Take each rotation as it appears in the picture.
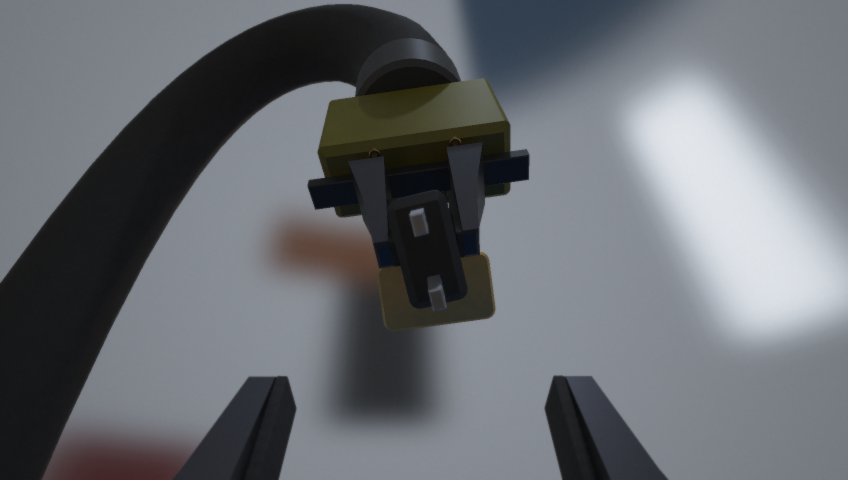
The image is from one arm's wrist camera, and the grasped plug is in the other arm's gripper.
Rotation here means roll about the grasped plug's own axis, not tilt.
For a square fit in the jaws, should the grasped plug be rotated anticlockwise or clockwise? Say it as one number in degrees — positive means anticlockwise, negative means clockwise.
-5.7
